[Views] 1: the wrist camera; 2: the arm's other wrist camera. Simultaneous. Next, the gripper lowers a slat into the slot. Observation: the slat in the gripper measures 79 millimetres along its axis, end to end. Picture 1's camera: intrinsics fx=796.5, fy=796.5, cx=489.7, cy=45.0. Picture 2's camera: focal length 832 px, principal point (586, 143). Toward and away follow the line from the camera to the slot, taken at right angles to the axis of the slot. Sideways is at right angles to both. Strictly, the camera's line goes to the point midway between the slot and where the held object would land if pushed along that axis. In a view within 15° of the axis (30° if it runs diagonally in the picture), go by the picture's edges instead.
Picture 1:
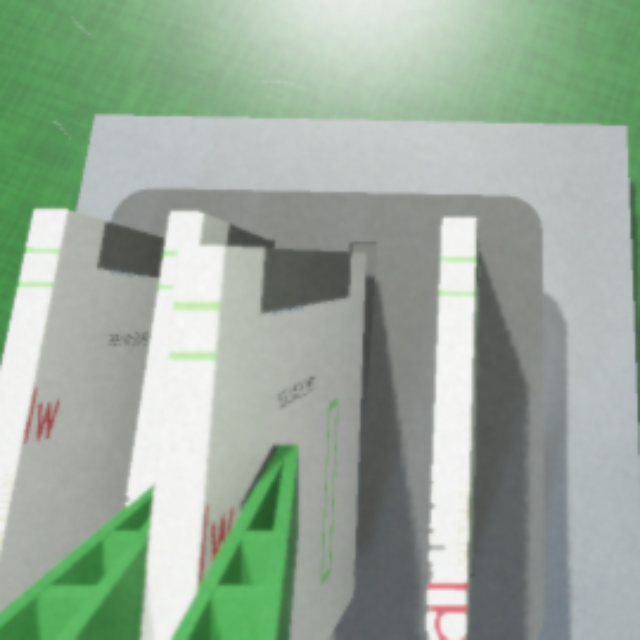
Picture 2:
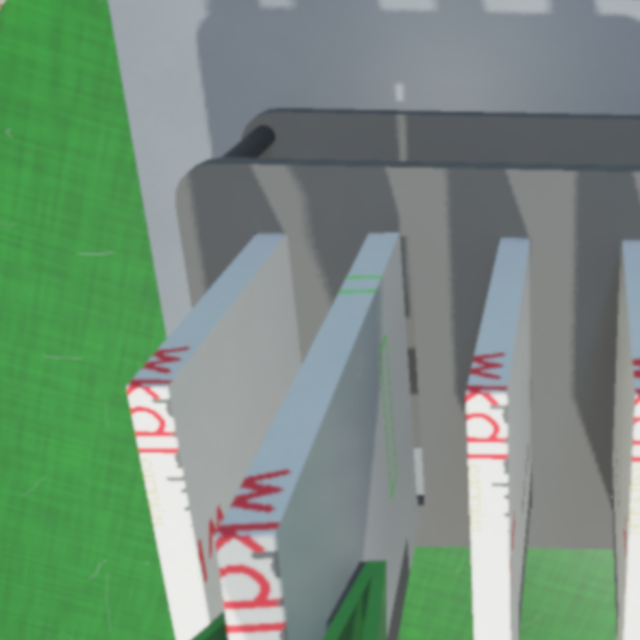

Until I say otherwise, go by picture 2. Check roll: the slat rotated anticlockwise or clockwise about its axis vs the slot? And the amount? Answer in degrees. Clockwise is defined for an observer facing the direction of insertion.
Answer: Anticlockwise, 1°
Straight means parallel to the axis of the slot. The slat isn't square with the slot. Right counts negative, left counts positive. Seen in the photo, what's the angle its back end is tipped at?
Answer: -2°
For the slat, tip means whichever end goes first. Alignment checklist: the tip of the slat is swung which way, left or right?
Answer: left
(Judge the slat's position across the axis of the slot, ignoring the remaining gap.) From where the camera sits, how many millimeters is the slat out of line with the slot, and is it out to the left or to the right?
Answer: 1 mm, to the left
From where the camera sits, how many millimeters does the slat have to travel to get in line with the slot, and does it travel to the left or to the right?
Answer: 1 mm, to the right
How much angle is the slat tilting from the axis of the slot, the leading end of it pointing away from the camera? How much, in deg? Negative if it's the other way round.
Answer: 6
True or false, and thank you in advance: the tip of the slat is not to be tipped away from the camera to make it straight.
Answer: True
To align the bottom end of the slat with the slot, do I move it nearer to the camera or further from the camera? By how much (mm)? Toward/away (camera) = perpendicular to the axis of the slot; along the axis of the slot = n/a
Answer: Further, 2 mm
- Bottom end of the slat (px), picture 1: (346, 414)
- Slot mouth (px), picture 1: (352, 398)
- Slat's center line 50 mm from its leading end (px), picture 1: (263, 479)
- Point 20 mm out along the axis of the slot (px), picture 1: (335, 406)
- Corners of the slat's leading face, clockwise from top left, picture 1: (340, 252), (366, 252), (353, 594), (325, 593)
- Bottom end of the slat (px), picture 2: (395, 386)
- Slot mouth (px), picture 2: (402, 379)
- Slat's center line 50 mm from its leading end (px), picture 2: (338, 583)
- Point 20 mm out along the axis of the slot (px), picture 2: (378, 446)
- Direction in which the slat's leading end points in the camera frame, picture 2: [-0.07, -0.26, 0.96]
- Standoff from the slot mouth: 6 mm
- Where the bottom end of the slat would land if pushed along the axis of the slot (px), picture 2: (401, 368)
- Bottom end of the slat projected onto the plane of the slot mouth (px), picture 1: (351, 411)
